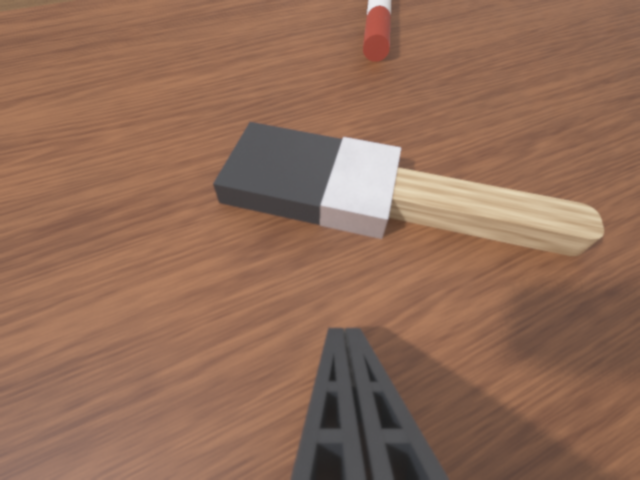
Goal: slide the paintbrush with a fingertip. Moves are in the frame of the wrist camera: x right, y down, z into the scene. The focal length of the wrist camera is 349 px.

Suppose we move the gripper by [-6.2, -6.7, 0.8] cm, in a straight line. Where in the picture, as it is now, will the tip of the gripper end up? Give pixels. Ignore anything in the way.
[156, 138]

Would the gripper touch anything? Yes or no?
No
